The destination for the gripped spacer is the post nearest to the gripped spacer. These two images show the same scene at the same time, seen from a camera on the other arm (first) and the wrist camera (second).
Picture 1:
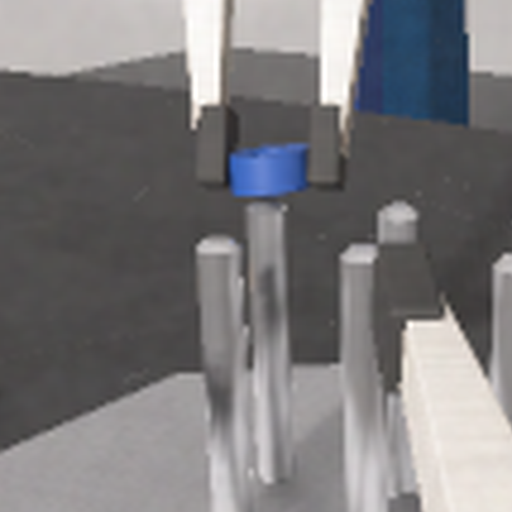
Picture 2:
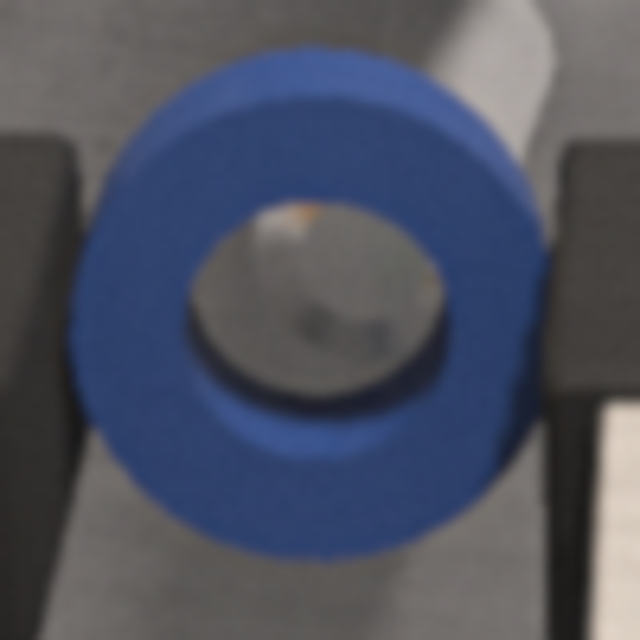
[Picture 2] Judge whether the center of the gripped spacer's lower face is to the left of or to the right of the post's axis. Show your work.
Leading end at [318, 272], post at [363, 257]
Gap along the axis ≈ 2.0 mm
Pushed straight on, it lands at [323, 262]
Its miss has a component of 40.3 px to the left
Scale that way ≈ 29.96 px/mm
Offset = 40.3 / 29.96 = 1.3 mm
Answer: left

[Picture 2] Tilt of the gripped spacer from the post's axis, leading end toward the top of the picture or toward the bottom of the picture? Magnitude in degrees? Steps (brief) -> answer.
Leading end at [318, 272]
10 mm back along its center line: [317, 353]
If it were straight, that would be at [287, 326]
The difference has a component of 28.0 px toward the bottom of the picture
At about 31.86 px/mm, that's 28.0 / 31.86 = 0.9 mm
Its back end leans asin(0.9 / 10) = 5° that way, so its leading end points toward the top of the picture
Answer: 5 degrees up

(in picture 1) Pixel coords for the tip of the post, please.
[266, 200]

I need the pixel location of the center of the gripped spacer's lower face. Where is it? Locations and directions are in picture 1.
[272, 189]

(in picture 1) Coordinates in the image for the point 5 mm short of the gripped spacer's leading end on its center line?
[270, 163]

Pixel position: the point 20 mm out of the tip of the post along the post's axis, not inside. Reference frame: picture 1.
[262, 96]

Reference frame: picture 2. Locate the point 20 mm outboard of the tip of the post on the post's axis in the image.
[305, 368]

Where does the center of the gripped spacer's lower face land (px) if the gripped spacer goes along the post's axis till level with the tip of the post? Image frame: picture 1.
[273, 199]
